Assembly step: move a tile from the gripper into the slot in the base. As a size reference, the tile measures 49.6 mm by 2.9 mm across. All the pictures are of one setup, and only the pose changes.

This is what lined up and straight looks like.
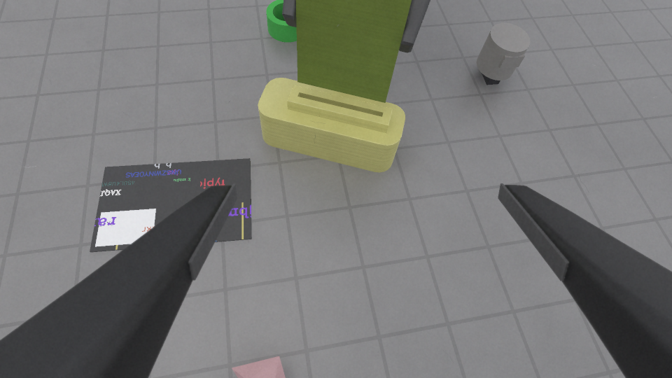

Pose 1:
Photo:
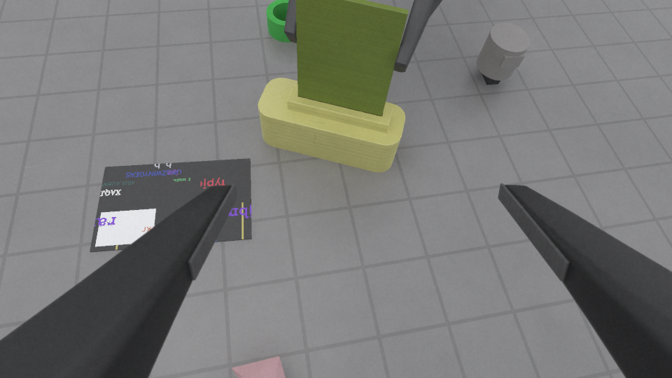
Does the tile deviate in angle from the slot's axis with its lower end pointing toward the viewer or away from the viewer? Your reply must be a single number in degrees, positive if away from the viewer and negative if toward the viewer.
0
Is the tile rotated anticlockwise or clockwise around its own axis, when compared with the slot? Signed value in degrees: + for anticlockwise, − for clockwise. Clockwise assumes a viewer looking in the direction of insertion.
0
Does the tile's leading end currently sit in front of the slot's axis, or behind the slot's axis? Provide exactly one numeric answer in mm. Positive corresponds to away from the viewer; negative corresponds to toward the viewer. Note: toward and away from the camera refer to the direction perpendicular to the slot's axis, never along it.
0.0
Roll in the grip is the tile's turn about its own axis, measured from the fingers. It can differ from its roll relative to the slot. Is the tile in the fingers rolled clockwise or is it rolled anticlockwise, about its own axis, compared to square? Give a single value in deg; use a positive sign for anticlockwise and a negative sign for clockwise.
4
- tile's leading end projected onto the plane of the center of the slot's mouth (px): (340, 104)
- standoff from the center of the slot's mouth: 0.2 mm

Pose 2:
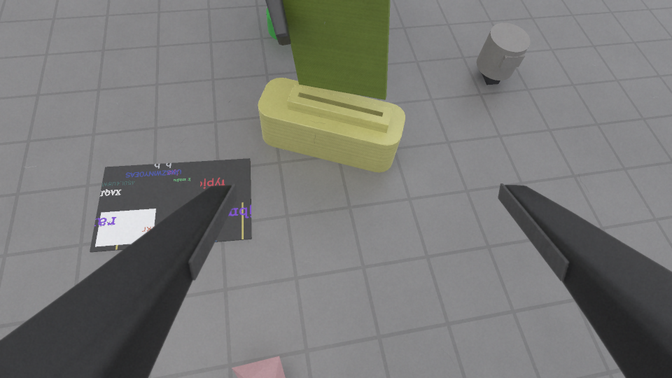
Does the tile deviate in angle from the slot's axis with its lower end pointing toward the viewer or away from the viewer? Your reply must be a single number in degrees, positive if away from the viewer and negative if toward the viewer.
-2
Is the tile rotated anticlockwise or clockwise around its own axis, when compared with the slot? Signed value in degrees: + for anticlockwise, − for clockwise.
-4
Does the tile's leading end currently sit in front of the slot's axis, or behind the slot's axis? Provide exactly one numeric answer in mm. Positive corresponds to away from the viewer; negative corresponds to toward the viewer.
-0.1
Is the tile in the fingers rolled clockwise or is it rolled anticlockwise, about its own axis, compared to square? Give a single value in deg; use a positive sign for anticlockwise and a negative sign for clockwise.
-26
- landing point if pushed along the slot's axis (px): (340, 104)
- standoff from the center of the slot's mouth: 11.7 mm

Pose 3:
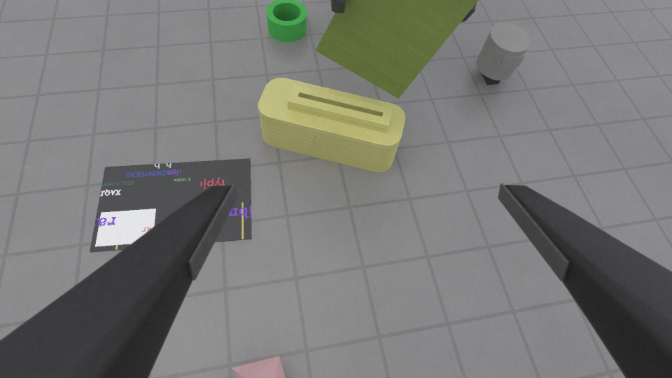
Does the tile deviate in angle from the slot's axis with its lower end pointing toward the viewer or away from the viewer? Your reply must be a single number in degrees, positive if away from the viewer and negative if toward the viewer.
-9
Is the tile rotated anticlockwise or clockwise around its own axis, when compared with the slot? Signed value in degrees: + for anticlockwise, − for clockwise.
-1
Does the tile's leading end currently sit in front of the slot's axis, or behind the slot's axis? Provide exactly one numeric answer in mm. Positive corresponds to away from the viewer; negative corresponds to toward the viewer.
-1.0
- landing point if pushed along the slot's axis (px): (353, 107)
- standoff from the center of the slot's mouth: 26.4 mm

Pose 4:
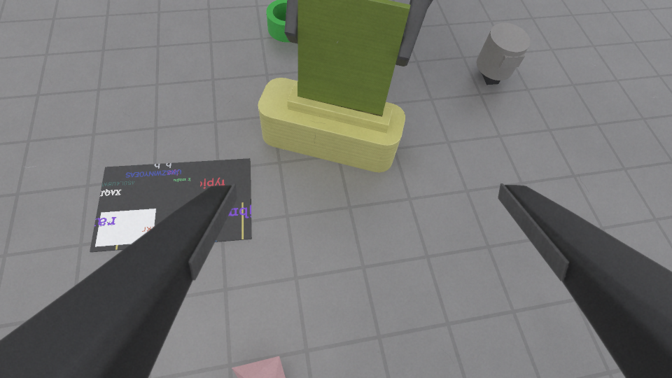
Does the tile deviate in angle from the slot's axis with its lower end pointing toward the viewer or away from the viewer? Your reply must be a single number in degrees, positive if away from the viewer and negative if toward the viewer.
-3
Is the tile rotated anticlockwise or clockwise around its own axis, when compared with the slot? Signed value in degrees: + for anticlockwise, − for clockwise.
1
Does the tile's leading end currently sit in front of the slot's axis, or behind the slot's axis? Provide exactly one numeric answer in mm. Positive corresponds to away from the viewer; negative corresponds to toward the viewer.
-0.1
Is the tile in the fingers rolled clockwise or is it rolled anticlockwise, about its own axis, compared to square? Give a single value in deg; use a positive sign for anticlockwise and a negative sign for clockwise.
0
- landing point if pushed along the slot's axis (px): (340, 104)
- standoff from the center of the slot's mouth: 0.3 mm

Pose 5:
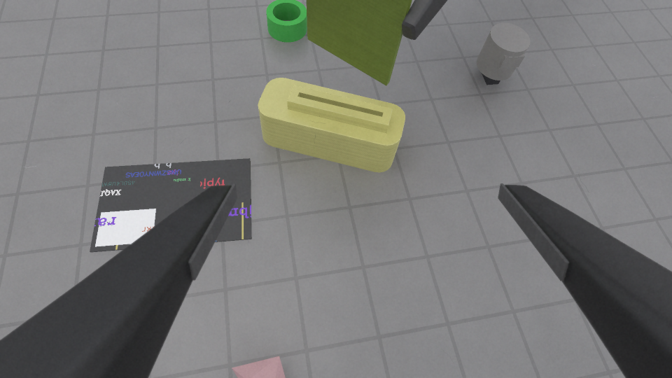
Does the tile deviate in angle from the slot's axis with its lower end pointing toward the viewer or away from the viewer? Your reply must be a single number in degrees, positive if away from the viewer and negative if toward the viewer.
9
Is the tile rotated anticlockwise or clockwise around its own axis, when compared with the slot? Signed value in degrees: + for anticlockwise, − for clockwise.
-20
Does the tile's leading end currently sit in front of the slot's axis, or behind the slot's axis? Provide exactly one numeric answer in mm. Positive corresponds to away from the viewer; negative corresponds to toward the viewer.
6.4
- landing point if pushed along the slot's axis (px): (343, 96)
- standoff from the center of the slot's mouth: 27.4 mm

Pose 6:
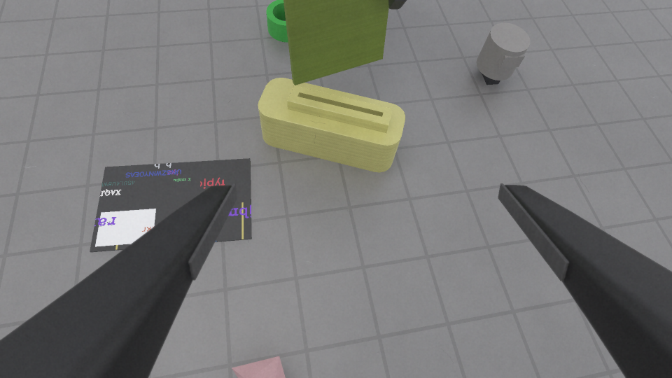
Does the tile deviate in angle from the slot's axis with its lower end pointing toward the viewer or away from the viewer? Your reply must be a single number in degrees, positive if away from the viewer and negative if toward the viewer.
-4
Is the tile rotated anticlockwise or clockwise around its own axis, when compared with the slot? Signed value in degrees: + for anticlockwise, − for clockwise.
38
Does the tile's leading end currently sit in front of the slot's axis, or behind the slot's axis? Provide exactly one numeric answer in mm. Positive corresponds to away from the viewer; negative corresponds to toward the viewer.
-0.7
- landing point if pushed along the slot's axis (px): (335, 104)
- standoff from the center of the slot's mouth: 26.7 mm

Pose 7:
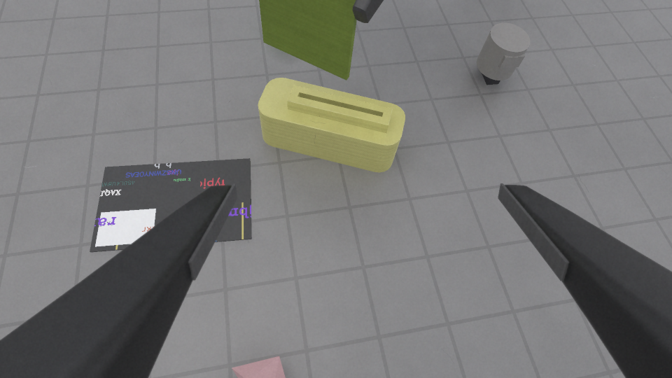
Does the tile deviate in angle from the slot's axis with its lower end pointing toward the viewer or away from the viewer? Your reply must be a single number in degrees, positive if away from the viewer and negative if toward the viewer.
0
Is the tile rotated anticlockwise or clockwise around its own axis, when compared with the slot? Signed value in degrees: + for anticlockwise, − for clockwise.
-15
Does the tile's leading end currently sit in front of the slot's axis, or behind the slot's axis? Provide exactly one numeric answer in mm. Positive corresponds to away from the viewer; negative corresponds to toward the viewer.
3.9
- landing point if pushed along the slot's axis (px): (305, 96)
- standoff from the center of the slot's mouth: 28.2 mm
